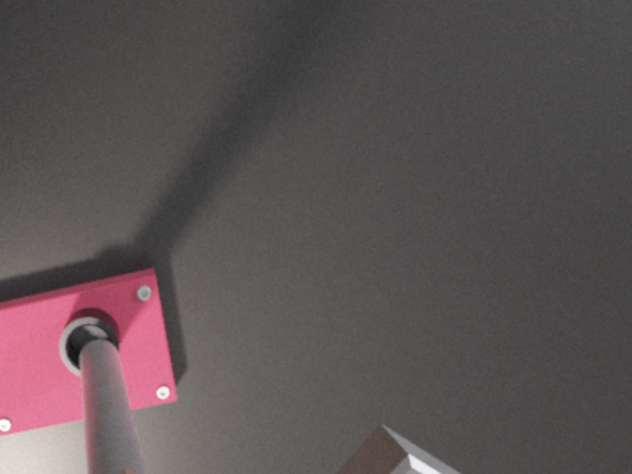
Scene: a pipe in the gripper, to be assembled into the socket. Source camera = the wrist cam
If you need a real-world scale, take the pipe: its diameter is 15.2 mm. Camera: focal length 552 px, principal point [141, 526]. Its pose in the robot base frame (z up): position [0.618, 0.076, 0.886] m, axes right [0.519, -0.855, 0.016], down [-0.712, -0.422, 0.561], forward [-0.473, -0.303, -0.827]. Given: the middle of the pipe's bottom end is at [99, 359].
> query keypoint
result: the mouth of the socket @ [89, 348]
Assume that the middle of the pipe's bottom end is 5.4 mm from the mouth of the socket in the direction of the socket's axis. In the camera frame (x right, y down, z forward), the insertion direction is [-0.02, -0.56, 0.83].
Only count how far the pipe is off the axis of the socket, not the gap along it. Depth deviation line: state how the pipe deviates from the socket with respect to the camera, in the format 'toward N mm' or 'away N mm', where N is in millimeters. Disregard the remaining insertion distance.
away 1.5 mm
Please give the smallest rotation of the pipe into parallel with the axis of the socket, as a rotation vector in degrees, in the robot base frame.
[-7, 0, 0]
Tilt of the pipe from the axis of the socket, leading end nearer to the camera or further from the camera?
Nearer
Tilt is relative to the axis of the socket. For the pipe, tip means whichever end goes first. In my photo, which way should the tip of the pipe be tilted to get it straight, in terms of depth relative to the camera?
Away from the camera
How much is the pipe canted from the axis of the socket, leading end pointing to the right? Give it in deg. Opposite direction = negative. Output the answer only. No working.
-6
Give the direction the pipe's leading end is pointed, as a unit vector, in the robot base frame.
[0.00, 0.11, -0.99]
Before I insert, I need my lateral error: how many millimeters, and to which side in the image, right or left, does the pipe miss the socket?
4.5 mm, right
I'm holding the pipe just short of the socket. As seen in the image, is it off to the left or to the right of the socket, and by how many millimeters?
To the right, 4.5 mm
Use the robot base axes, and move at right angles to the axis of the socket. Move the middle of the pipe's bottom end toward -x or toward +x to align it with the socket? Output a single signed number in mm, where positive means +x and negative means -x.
0.0
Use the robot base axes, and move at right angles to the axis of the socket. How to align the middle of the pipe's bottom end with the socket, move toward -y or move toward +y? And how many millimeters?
4.7 mm +y
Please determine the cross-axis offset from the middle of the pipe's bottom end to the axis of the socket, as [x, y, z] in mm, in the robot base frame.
[0.0, 4.7, 0.0]
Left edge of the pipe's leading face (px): [79, 356]
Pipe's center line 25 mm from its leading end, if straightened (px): [96, 382]
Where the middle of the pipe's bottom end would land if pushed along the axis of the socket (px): [100, 355]
